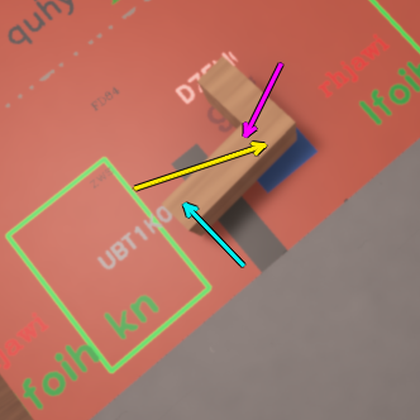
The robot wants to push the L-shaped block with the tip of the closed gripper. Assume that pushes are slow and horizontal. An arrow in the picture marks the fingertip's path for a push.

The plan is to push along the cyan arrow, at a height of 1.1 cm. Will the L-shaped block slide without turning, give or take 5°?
No.
